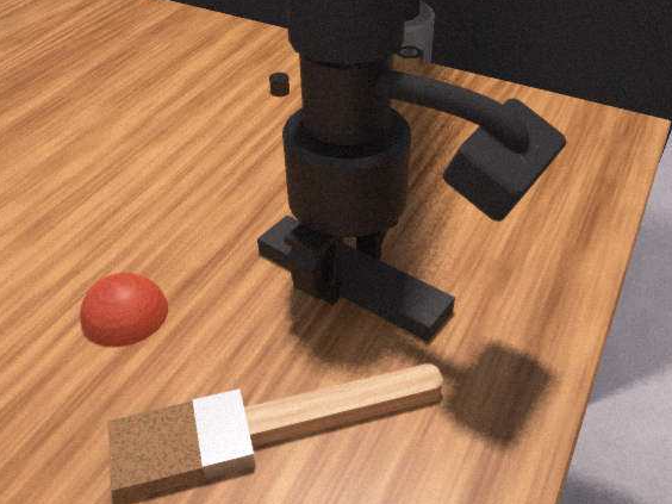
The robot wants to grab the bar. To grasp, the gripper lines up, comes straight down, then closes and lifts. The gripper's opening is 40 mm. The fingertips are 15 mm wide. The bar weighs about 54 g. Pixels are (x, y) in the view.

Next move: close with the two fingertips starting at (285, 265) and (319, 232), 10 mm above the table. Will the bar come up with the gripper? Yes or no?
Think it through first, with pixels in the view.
Way in: clear.
The fingers overlap it by 4 mm from their tips.
Width at the pads: 31 mm
Once gripped, the pads press on it head-on.
Weight: about 54 g
Center of mass: (352, 274), 41 mm horizontally from the middle of where it's gripped
The pads can hold that.
Answer: Yes
